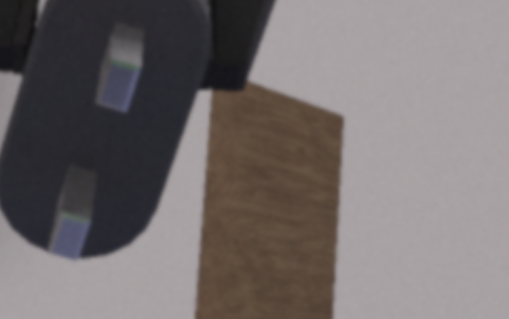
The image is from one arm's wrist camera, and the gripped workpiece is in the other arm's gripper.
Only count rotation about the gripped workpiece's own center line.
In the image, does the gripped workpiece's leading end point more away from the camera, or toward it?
toward

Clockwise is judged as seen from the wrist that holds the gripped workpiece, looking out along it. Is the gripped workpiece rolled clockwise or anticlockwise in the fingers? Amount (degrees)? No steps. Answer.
anticlockwise, 13 degrees

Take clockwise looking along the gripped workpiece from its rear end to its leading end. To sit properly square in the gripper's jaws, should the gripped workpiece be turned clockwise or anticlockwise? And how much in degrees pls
clockwise, 13 degrees

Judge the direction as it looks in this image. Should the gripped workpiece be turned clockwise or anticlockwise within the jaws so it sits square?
anticlockwise

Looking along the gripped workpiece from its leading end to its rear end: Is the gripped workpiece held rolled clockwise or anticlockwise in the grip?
clockwise
